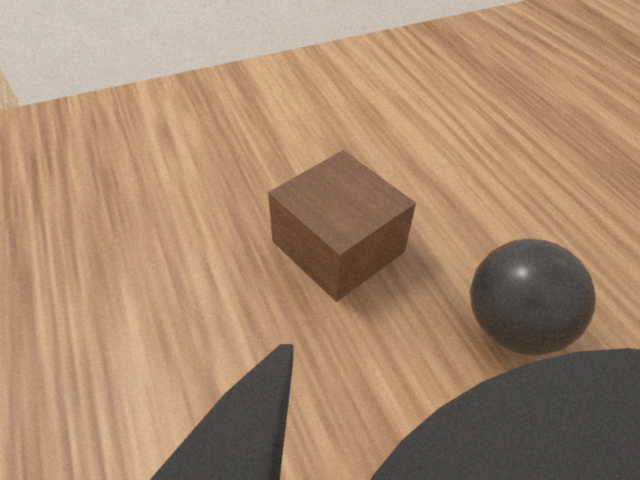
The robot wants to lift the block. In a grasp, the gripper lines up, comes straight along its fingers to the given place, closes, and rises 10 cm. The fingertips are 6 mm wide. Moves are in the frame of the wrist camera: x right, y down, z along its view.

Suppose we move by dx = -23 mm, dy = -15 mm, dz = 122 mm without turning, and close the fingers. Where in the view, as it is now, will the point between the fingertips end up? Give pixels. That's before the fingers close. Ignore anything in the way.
(343, 273)

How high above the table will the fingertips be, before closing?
6 mm

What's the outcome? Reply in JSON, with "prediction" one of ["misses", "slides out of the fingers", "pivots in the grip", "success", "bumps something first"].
{"prediction": "slides out of the fingers"}
